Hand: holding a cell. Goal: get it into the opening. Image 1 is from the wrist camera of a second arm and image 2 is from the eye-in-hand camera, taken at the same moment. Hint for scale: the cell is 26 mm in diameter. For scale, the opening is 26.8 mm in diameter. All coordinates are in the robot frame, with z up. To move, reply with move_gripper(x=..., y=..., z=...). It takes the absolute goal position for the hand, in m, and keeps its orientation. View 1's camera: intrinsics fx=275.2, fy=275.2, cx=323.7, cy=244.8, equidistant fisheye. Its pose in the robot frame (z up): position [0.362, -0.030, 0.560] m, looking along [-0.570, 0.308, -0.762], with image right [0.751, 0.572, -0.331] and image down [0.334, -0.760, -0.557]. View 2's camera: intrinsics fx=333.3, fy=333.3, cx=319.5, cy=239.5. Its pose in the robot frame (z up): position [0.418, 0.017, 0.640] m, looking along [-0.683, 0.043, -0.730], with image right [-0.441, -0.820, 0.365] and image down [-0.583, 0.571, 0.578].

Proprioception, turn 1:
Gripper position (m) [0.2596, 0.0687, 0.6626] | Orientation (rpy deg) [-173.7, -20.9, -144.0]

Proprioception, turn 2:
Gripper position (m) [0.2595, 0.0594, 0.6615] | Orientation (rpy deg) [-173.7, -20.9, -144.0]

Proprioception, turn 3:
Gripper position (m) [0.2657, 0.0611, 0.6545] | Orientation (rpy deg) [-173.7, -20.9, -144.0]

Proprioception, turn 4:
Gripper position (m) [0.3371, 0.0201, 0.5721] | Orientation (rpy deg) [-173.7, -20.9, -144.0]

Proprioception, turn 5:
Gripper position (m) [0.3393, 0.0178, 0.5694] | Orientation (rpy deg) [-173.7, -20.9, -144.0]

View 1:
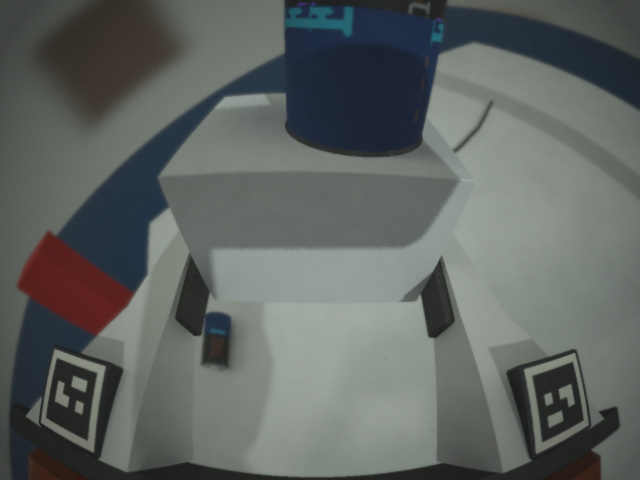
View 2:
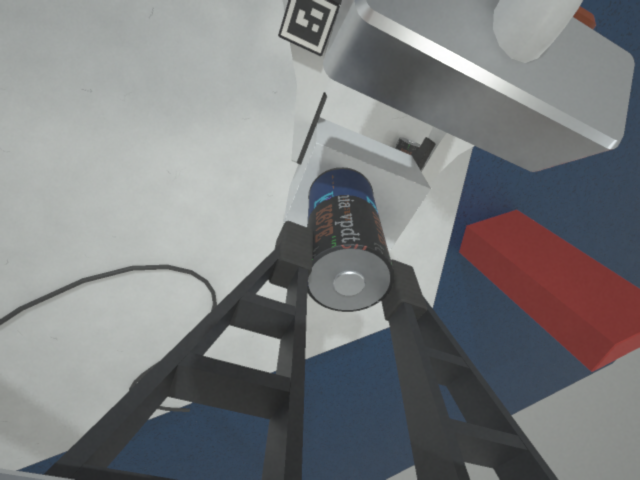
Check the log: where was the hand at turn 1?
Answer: [0.2596, 0.0687, 0.6626]
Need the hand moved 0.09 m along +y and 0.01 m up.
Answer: move_gripper(x=0.3393, y=0.1078, z=0.5794)
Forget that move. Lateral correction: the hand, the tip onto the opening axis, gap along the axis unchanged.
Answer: move_gripper(x=0.3393, y=0.0178, z=0.5694)
